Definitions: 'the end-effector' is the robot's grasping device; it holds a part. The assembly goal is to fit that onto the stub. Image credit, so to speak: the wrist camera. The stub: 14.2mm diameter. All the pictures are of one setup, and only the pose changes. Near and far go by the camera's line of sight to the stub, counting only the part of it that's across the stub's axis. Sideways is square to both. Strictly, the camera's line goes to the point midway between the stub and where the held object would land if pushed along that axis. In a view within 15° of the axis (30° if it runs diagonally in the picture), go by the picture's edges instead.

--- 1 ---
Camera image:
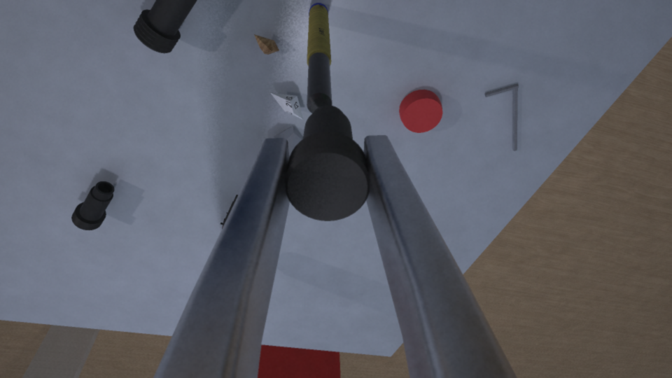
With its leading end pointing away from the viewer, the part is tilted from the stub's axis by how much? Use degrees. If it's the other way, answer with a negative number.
11

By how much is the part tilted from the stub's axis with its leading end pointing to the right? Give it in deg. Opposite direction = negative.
1
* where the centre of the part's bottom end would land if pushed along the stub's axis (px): [327, 106]

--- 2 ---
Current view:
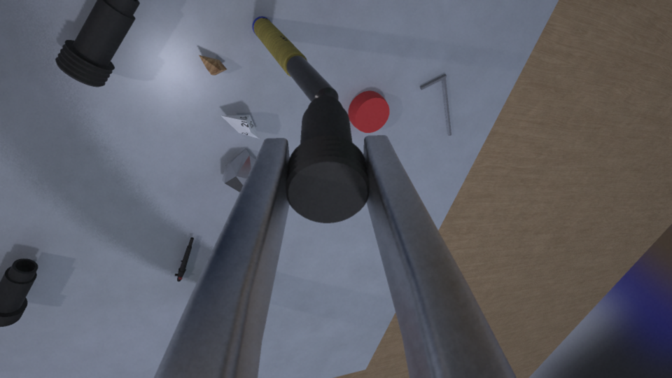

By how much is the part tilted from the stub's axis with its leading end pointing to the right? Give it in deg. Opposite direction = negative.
16
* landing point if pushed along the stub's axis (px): [318, 104]

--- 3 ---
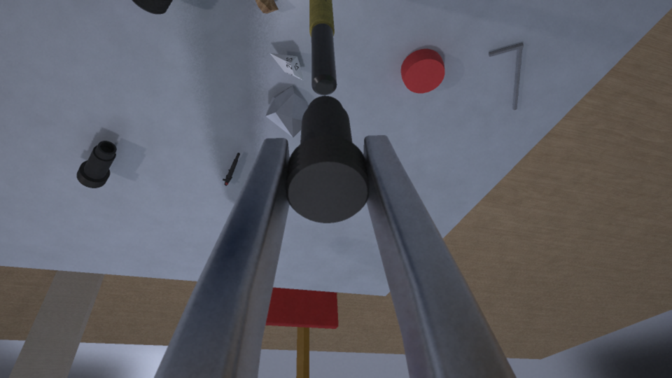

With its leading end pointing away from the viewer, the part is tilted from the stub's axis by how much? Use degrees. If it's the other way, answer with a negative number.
13

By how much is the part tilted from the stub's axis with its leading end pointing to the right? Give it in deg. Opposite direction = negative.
0
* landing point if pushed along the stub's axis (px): [324, 84]

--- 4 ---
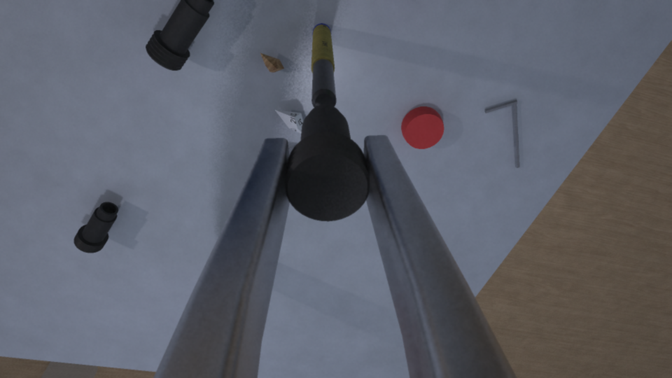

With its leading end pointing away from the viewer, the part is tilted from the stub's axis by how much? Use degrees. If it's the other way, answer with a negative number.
4

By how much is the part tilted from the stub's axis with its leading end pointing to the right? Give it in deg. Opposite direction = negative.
0
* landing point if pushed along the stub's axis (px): [324, 104]

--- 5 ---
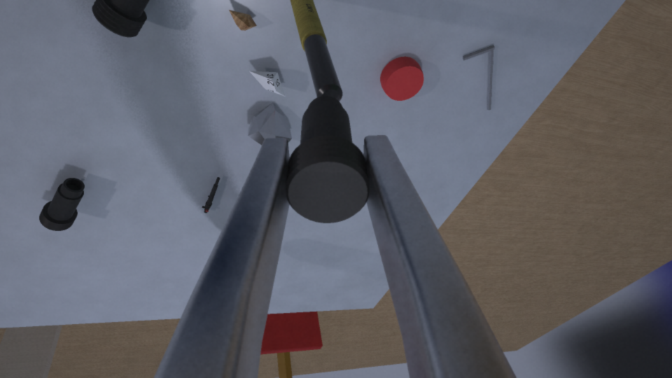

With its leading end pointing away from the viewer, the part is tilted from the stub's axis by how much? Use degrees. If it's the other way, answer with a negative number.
13

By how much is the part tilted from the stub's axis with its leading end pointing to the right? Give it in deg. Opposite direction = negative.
6
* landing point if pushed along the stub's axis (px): [321, 98]

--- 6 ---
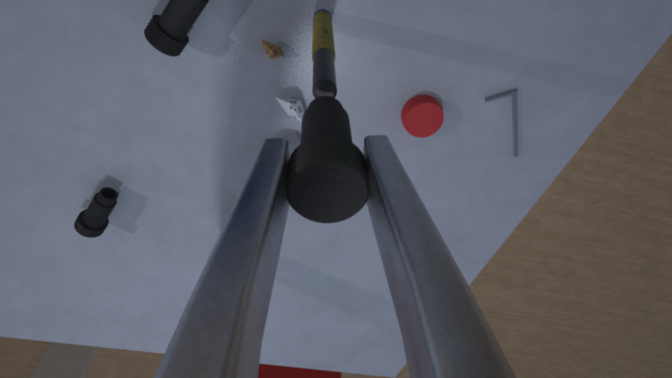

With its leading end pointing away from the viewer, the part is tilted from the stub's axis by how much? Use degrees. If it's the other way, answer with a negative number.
0

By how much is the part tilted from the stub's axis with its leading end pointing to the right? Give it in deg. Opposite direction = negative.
0
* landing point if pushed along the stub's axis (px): [324, 92]

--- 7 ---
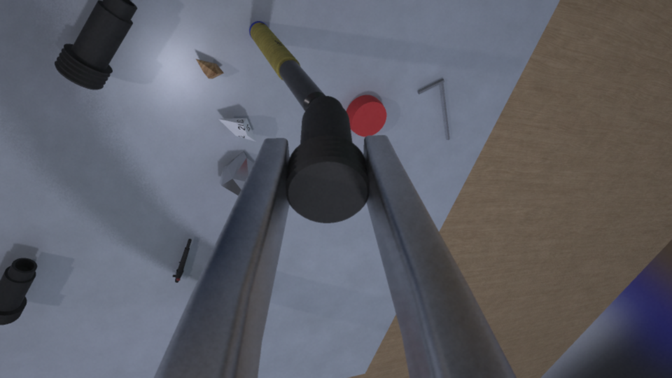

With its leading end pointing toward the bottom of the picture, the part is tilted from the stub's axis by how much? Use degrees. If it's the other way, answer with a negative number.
-1

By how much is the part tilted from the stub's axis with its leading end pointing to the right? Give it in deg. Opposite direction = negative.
19
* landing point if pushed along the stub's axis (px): [317, 102]

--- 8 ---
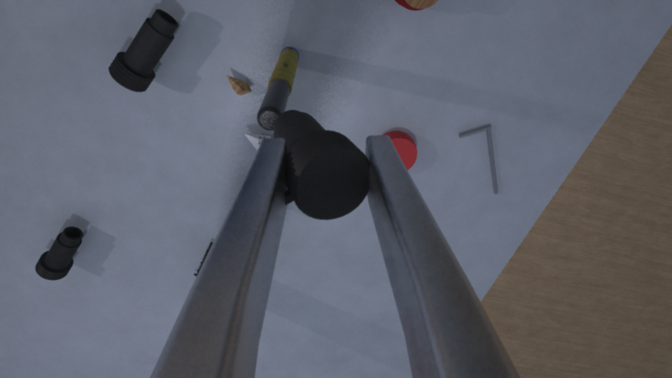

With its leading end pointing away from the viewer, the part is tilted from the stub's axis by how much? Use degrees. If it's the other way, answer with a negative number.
7

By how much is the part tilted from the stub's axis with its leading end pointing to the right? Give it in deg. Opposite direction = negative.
-16
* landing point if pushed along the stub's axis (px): [293, 119]
